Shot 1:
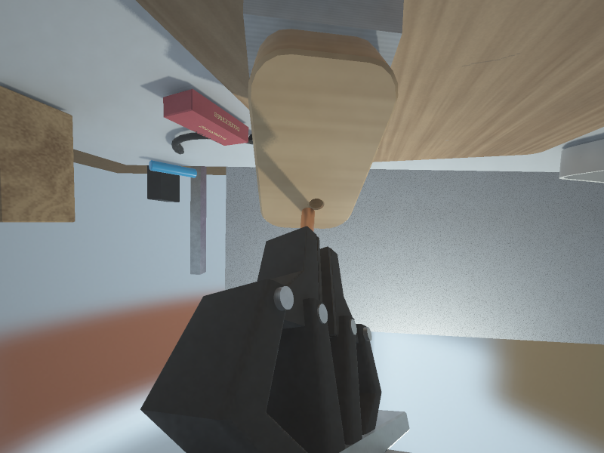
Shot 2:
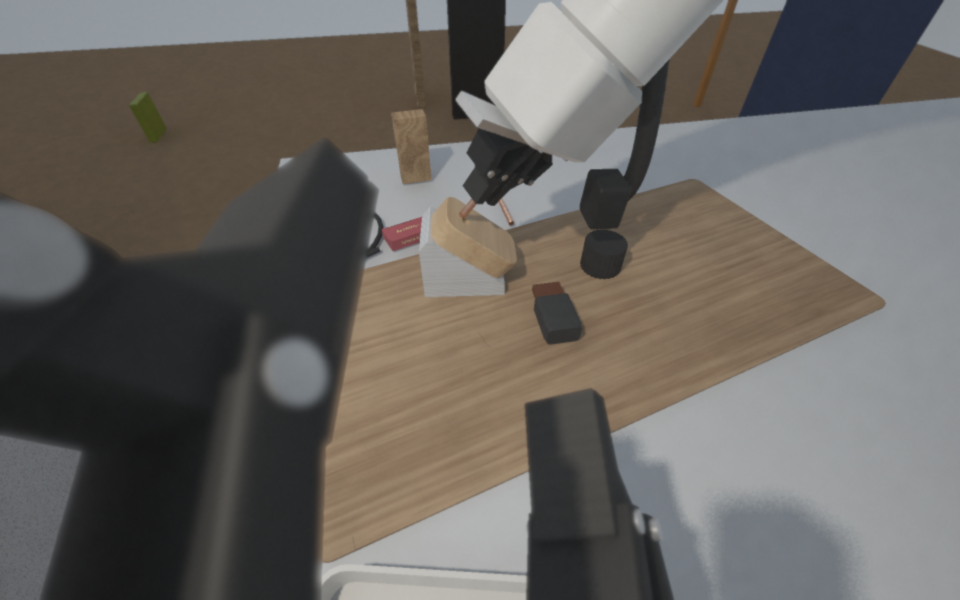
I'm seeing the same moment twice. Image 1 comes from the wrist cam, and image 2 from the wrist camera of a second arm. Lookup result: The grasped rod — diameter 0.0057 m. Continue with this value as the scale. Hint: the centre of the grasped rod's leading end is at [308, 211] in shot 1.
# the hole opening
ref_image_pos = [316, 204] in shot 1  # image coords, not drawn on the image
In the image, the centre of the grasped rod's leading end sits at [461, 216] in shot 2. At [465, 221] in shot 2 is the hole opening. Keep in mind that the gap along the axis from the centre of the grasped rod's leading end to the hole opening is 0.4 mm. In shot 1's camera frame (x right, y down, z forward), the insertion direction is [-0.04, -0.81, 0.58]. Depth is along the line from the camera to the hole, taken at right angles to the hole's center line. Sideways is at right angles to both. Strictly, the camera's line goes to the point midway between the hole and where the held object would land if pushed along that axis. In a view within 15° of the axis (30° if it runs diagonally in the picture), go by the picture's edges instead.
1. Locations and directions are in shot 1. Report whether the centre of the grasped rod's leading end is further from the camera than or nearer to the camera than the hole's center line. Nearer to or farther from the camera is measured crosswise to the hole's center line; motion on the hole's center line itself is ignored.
further

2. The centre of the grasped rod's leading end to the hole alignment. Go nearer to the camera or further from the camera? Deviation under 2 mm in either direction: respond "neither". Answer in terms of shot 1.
nearer

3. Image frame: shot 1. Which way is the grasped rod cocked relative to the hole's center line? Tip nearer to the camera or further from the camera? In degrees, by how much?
further, 2°
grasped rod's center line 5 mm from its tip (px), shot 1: [307, 220]
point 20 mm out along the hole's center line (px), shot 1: [319, 244]
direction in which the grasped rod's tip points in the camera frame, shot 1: [0.07, -0.80, 0.60]
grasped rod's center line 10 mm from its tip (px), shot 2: [470, 206]
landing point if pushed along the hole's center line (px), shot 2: [461, 216]
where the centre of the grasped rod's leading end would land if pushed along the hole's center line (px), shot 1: [308, 210]

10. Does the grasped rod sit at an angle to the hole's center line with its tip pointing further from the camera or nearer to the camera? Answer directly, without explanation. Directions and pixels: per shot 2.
nearer

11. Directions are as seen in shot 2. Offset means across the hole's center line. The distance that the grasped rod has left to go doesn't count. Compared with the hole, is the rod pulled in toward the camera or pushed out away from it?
Pushed out

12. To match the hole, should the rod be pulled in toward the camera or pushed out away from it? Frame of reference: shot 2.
Pulled in
